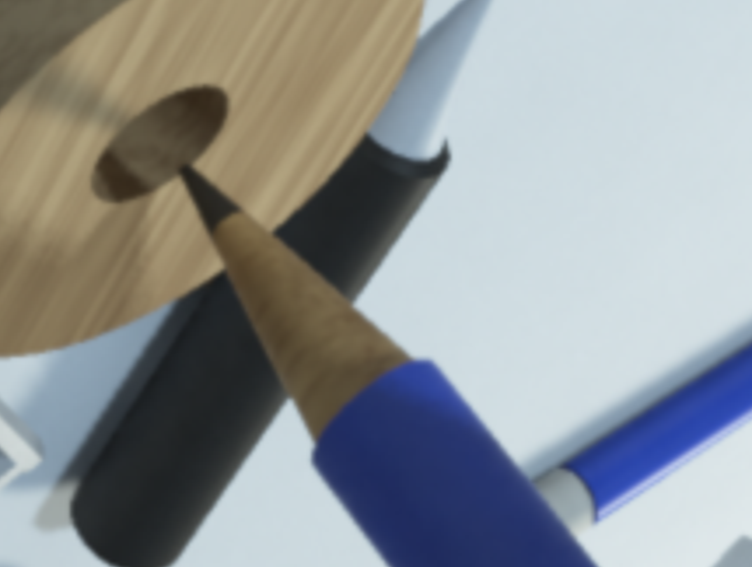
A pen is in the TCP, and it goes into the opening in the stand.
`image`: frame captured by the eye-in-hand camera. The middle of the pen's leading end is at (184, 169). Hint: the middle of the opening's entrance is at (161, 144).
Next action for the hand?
It's lined up and straight, so slide it straight in.
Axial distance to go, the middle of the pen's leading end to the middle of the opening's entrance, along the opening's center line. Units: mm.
3 mm
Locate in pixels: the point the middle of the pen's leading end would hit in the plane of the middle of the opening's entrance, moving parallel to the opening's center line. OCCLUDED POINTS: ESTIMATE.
(163, 142)
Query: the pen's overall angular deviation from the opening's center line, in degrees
0°
